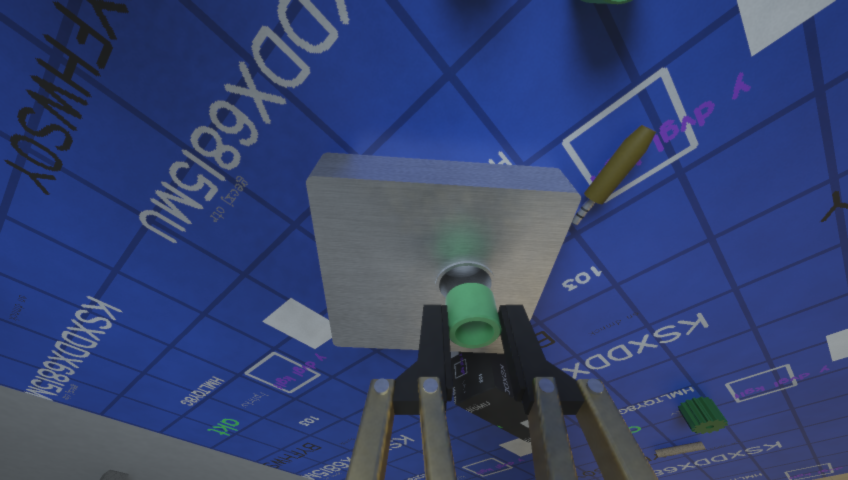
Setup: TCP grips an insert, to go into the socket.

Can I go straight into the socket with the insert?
Yes. It's lined up and straight, so guide it straight in.

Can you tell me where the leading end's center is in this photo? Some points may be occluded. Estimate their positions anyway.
[469, 300]

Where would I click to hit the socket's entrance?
[465, 285]

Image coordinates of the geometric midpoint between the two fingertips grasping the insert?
[472, 311]

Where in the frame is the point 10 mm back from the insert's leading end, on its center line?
[472, 318]

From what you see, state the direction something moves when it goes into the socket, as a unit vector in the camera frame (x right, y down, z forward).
[0.00, -0.61, 0.79]

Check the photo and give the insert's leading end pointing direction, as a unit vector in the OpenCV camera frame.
[0.00, -0.61, 0.79]

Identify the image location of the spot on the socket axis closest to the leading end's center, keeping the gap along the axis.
[467, 300]

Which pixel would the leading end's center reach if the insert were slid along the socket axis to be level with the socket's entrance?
[467, 285]

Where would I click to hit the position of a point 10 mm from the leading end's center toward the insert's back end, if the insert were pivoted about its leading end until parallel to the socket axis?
[472, 318]
